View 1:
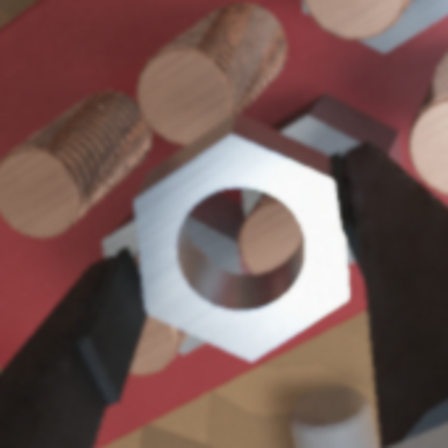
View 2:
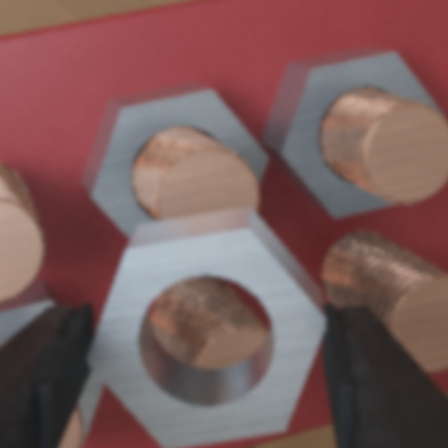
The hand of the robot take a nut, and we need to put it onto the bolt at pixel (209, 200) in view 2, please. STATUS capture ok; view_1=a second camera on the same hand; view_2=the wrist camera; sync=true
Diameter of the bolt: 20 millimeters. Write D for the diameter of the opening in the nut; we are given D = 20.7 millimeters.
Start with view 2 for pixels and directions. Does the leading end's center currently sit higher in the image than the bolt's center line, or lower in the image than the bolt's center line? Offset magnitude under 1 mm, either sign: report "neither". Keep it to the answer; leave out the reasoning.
lower
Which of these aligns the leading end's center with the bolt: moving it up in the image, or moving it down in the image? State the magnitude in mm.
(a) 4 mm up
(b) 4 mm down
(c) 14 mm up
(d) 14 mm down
c
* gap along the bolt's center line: 20 mm
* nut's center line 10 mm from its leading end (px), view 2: (208, 327)
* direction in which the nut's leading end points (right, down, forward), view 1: [0.00, -0.16, 0.99]
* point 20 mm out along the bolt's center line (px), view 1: (257, 295)
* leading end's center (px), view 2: (211, 308)
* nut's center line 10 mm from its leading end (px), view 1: (243, 235)
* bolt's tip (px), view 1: (286, 247)
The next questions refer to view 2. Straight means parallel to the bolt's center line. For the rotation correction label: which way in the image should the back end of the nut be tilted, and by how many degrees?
Right, 15.6°
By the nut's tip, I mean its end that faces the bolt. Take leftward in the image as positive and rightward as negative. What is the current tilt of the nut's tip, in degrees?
-15.6°
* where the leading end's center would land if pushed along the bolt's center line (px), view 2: (186, 277)
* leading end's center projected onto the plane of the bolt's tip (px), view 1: (276, 175)
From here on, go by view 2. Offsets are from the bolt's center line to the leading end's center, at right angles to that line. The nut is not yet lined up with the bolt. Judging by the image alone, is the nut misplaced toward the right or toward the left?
Toward the left
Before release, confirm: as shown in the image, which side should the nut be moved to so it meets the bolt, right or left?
Right
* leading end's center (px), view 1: (245, 216)
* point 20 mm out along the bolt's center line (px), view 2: (237, 224)
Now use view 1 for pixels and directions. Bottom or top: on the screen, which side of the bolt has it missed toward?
top
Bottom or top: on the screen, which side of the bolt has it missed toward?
top
